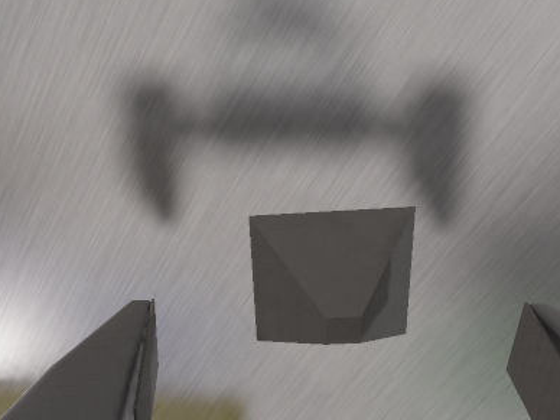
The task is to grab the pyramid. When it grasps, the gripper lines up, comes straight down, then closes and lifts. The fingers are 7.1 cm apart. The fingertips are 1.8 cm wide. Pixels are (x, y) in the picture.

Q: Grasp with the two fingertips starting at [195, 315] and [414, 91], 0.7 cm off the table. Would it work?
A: No.
